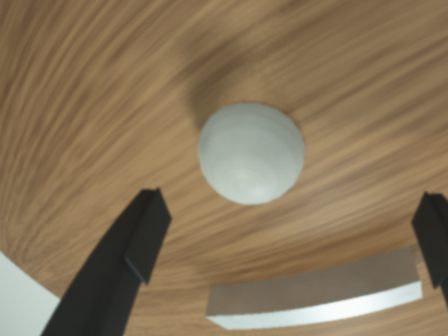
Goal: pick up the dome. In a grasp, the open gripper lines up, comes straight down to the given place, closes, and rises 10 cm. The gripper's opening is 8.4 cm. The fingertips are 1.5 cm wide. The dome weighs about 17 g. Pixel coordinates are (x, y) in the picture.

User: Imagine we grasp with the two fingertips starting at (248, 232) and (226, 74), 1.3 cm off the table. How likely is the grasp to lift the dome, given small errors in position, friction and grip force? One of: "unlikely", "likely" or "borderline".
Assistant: borderline
